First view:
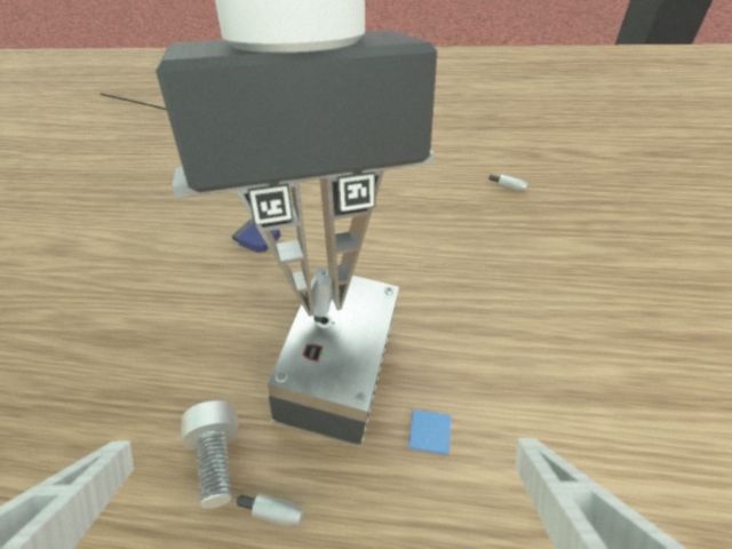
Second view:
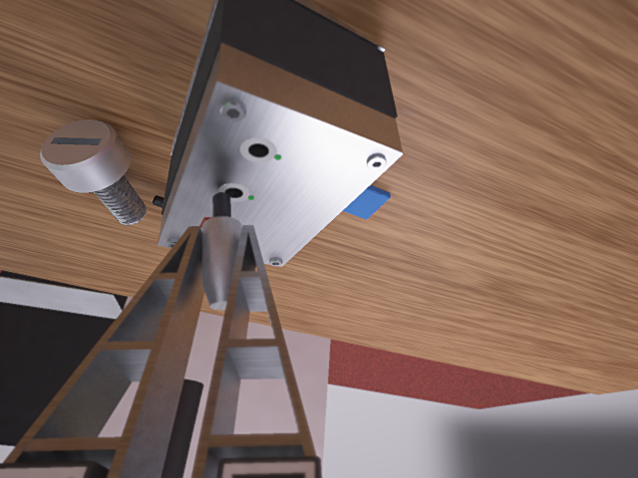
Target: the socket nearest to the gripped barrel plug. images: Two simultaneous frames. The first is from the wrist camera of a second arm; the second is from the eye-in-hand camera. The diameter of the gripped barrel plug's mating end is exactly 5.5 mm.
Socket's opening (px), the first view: (324, 320)
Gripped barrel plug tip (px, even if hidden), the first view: (317, 319)
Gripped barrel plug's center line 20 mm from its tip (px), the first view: (321, 298)
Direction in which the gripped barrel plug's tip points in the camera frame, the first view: [-0.18, 0.64, 0.75]
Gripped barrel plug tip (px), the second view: (221, 195)
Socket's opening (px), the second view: (234, 192)
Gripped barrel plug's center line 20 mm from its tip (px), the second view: (223, 253)
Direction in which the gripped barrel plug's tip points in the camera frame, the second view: [-0.14, -0.89, 0.44]
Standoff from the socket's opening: 1 mm
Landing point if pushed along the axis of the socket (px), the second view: (221, 192)
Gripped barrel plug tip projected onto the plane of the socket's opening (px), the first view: (317, 320)
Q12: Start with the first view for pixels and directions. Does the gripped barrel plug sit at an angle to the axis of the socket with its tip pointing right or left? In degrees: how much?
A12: 5° left
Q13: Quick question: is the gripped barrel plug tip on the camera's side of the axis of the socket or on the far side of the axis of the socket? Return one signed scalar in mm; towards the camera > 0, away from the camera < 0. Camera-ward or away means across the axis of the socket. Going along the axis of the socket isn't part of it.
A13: 0
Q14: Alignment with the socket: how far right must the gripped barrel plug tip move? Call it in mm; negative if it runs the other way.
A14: +4
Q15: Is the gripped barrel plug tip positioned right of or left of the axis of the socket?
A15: Left
